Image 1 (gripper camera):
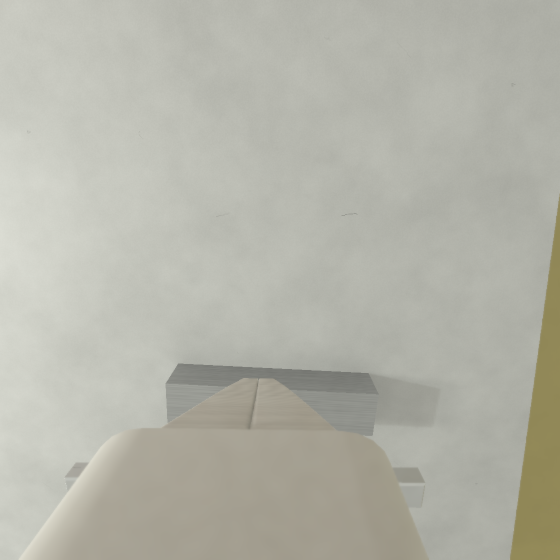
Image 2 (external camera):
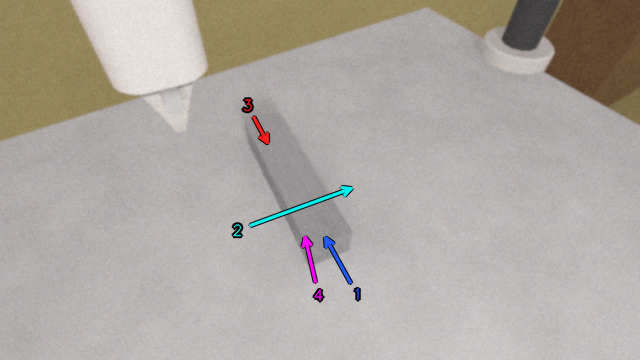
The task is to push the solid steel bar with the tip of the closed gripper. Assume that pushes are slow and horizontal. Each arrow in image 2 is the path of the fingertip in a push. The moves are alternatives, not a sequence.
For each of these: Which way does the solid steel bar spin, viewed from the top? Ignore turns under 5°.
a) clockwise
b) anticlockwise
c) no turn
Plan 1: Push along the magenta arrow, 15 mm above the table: c
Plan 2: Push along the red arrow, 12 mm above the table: c
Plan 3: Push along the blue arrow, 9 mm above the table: c
